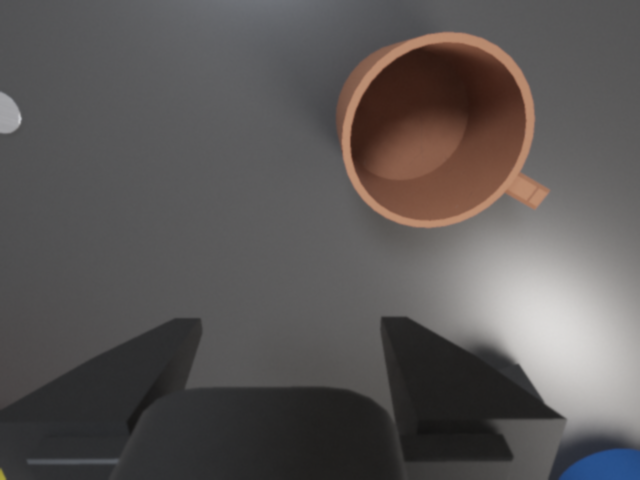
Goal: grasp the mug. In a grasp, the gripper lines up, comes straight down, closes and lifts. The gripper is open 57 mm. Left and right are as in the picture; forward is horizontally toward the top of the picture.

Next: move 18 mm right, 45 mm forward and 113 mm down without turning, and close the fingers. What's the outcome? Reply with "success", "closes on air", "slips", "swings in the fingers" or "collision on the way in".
success
